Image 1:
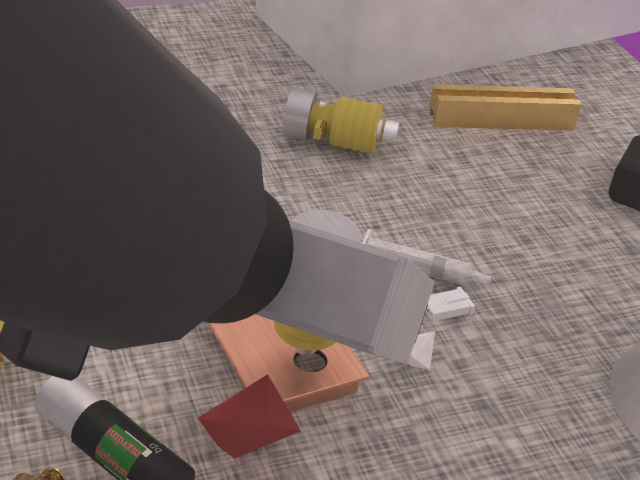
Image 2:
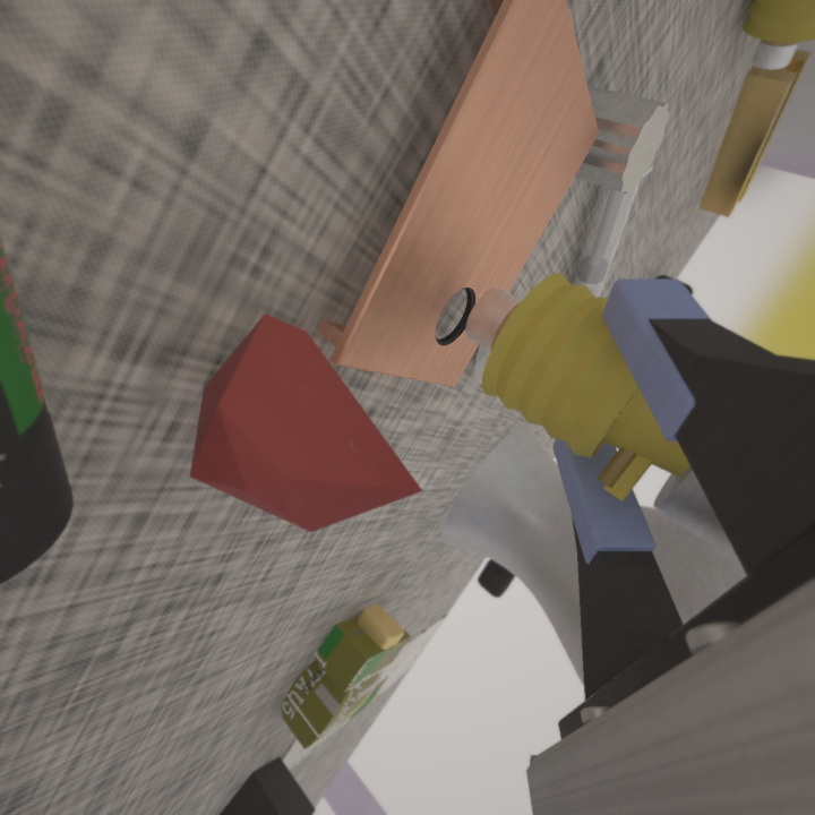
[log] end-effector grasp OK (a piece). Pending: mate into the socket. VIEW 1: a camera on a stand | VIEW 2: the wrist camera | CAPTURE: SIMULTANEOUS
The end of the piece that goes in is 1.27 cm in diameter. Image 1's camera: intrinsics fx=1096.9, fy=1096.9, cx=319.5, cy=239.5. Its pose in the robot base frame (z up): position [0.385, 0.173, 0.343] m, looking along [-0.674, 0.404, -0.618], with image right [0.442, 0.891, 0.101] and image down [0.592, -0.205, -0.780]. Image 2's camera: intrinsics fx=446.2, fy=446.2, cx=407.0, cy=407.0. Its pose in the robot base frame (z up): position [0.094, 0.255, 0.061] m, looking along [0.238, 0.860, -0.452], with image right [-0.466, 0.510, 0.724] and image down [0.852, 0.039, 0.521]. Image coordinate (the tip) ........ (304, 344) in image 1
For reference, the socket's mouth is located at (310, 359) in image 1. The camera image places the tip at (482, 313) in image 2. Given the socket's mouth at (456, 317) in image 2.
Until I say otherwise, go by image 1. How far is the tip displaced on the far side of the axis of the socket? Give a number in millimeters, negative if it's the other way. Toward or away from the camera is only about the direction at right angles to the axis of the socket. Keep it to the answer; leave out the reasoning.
2.1
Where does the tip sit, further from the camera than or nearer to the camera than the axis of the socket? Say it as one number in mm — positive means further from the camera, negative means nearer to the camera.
2.1
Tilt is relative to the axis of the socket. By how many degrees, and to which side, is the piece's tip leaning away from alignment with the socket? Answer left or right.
3 degrees, left
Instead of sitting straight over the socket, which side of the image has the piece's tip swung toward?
Left
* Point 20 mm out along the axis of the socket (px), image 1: (315, 325)
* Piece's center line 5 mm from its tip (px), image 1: (305, 336)
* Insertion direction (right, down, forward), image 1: [-0.10, 0.78, 0.62]
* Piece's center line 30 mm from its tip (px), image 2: (605, 384)
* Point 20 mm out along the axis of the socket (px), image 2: (528, 357)
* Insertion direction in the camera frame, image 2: [-0.72, -0.52, 0.45]
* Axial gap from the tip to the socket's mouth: 6.5 mm
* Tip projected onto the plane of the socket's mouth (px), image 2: (460, 301)
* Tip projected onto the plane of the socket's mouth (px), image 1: (302, 355)
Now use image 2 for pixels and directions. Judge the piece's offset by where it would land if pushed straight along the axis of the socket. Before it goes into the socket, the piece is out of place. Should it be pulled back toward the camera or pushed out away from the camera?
Pushed out
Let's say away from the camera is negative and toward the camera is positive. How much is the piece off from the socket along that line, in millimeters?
+2.0 mm
